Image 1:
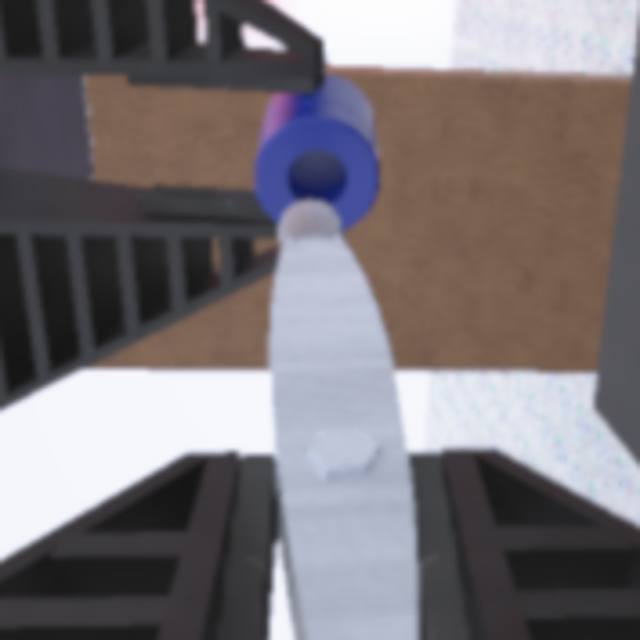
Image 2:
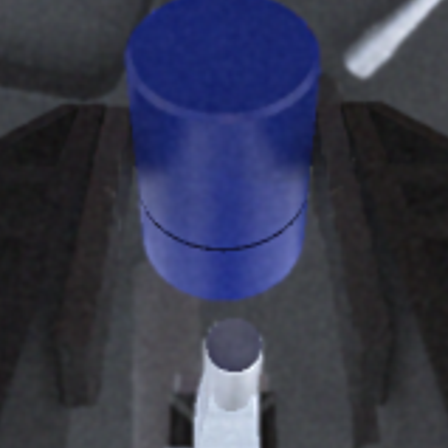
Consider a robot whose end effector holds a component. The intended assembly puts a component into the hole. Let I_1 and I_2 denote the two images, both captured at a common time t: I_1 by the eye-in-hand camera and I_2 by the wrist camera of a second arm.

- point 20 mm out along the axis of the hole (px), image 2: x=223, y=339
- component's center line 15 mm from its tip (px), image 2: x=229, y=400
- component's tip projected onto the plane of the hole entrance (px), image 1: x=312, y=170
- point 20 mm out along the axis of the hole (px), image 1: x=314, y=237
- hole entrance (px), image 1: x=317, y=178
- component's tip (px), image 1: x=309, y=228
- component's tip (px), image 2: x=233, y=344
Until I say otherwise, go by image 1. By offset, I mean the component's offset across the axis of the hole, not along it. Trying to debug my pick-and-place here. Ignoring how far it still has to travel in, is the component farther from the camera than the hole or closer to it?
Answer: Closer
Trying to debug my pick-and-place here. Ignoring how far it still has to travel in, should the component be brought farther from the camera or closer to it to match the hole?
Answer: Farther
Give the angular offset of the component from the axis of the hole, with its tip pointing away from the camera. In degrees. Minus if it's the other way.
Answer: -1
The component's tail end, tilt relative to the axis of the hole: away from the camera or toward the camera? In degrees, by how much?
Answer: 1 degree away
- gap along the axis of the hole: 20 mm
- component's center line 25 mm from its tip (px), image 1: x=323, y=338
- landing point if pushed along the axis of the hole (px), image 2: x=235, y=234
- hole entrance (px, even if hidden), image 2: x=223, y=230
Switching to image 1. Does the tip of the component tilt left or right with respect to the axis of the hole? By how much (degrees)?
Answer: 4 degrees left
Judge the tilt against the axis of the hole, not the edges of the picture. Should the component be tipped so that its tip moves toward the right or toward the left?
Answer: Its tip should move toward the right.
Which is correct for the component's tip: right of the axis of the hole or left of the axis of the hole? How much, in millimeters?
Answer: 1 mm left
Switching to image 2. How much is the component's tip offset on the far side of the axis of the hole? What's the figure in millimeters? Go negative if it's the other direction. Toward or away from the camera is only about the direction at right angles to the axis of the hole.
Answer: 0
